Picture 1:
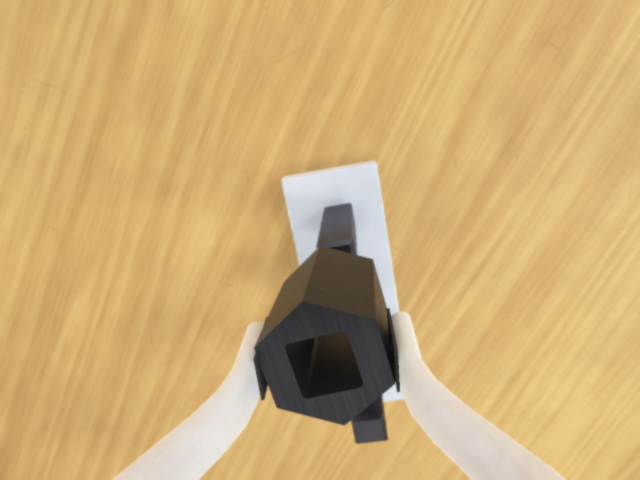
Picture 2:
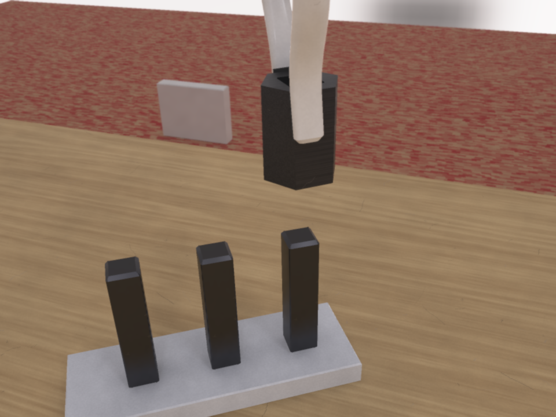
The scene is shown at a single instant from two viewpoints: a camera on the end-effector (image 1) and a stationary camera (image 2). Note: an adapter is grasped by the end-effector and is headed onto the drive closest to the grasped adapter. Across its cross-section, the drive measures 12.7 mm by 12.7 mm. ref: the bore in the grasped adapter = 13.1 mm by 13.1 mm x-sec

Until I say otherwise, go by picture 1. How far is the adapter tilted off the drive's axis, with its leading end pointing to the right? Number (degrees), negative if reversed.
2.2
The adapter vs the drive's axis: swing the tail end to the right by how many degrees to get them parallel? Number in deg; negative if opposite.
2.2
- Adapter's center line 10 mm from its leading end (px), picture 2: (300, 148)
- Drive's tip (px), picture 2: (299, 235)
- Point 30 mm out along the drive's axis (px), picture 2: (299, 168)
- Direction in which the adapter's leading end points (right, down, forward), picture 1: [0.10, -0.29, 0.95]
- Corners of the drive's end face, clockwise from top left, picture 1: (319, 248), (350, 243), (355, 272), (324, 277)
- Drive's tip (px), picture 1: (337, 260)
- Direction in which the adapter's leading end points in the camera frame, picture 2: [0.02, 0.88, 0.48]
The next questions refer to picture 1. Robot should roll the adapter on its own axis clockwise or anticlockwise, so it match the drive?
clockwise
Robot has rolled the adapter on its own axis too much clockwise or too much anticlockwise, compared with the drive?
anticlockwise
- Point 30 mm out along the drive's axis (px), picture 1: (335, 298)
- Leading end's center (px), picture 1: (335, 294)
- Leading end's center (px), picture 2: (300, 173)
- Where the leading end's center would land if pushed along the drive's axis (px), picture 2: (300, 235)
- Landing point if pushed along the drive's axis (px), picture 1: (337, 260)
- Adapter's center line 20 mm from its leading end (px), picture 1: (330, 328)
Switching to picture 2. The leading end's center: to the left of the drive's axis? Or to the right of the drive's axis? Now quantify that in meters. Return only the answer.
0.0002 m right
